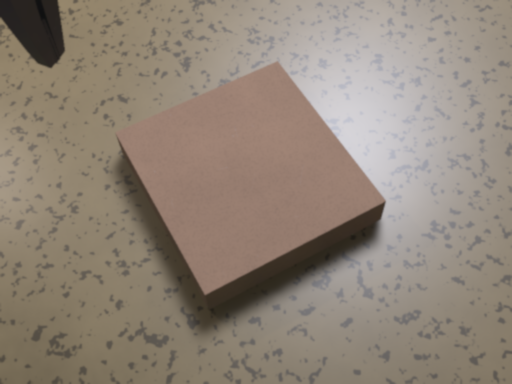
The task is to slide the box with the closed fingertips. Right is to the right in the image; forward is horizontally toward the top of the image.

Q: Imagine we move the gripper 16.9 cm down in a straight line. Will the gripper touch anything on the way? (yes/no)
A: yes
